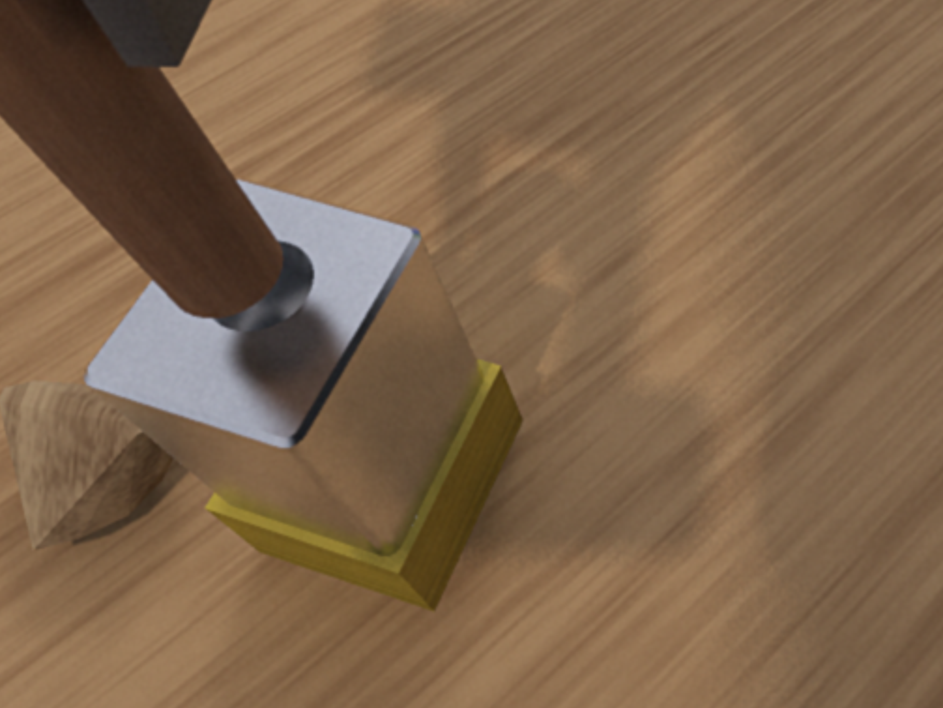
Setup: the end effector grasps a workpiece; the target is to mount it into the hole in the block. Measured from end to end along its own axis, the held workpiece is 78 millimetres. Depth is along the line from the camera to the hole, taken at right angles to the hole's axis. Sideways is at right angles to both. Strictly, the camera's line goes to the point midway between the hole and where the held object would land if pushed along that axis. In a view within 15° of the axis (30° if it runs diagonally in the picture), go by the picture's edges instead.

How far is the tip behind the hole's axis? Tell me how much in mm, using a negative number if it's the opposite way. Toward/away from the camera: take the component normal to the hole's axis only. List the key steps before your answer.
Tip at [229, 273], hole at [259, 284]
Gap along the axis ≈ 9.5 mm
Pushed straight in, it lands at [254, 307]
Its miss has a component of 16.4 px toward the viewer
Scale that way ≈ 5.47 px/mm
Offset = 16.4 / 5.47 = 3.0 mm
Answer: -3.0
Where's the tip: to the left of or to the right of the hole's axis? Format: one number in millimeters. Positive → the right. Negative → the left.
-2.3
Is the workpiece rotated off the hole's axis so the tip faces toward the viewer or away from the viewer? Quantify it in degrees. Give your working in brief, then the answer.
Tip at [229, 273]
50 mm back along its center line: [34, 29]
If it were straight, that would be at [33, 17]
The difference has a component of 10.8 px toward the viewer
At about 6.72 px/mm, that's 10.8 / 6.72 = 1.6 mm
Its back end leans asin(1.6 / 50) = 2° that way, so its tip points away from the viewer
Answer: away, 2°
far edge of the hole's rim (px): [234, 251]
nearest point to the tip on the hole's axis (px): [234, 250]
